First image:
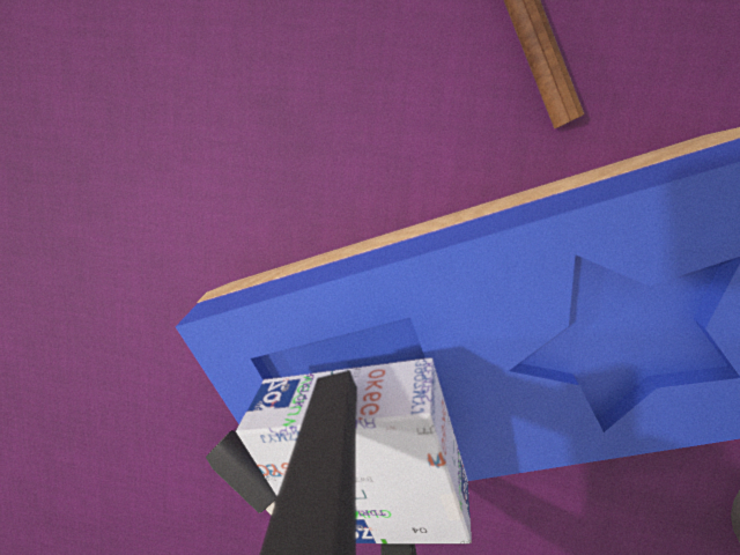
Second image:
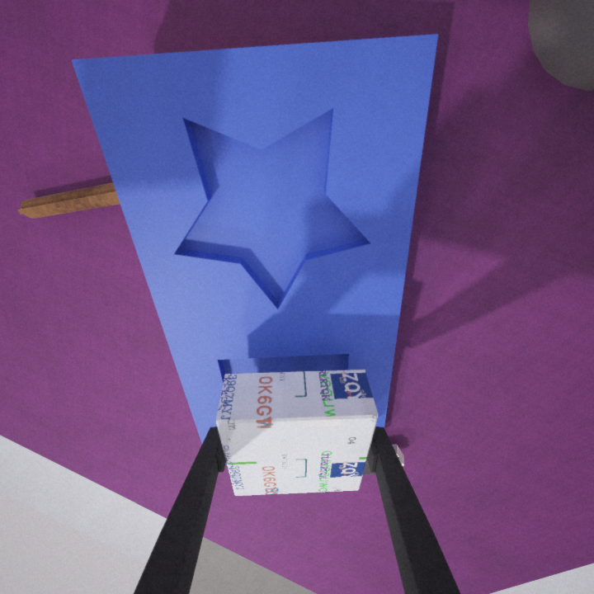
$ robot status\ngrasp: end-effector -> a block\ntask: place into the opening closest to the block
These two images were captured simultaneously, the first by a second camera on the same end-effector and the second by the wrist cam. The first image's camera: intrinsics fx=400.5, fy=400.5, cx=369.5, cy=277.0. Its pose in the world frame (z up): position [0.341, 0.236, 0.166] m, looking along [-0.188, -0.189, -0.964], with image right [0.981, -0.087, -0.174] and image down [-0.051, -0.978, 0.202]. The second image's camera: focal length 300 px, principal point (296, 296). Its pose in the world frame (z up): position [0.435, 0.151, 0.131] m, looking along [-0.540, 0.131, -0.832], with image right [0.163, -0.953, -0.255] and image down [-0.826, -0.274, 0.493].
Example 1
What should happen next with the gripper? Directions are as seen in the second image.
Swing the block's rear end 2° left and 5° towards the camera, pivoting on its leading end. Twist it 3° counterclockwise, as seen from its rear end. Shift the block 4.1 mm left and 4.6 mm away from the camera. Then push it straight in.
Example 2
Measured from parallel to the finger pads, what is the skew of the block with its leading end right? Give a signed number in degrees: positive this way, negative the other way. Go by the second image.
-2
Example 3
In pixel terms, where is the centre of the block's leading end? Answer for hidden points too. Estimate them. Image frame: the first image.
(369, 430)
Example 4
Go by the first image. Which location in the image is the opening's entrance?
(357, 403)
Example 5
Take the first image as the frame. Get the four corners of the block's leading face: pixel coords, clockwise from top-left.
(267, 379), (429, 358), (465, 477), (323, 483)
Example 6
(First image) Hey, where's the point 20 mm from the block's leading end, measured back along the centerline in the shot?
(359, 482)
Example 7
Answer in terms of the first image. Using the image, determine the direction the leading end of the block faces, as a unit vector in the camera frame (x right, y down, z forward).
[0.15, -0.49, 0.86]
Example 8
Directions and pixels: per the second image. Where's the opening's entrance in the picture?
(287, 402)
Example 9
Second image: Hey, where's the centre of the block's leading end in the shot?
(295, 412)
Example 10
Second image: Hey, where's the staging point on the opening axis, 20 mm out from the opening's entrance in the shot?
(286, 437)
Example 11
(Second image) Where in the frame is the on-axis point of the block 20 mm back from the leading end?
(297, 454)
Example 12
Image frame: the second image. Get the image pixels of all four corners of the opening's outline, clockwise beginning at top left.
(217, 359), (348, 353), (345, 437), (237, 442)
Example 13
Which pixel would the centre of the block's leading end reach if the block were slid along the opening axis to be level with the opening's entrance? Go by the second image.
(295, 396)
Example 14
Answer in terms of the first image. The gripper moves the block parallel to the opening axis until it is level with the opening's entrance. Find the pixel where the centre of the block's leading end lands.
(371, 409)
